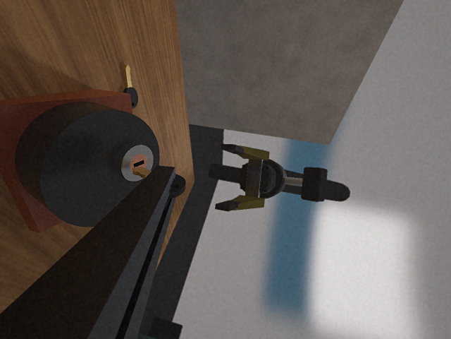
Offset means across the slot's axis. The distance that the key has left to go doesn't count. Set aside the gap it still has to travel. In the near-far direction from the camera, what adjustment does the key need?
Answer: Move it farther from the camera.
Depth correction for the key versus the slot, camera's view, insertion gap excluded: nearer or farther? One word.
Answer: farther
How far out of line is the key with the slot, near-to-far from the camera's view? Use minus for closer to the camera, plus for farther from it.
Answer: -5 mm
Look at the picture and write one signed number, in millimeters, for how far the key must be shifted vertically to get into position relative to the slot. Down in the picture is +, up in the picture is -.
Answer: -5 mm
